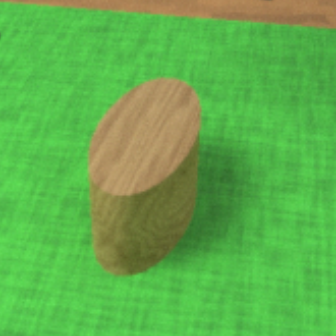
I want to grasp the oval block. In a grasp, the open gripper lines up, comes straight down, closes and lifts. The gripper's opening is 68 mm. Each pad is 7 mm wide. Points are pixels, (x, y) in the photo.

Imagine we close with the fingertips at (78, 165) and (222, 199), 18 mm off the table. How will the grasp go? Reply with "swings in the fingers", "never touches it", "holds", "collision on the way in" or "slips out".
holds
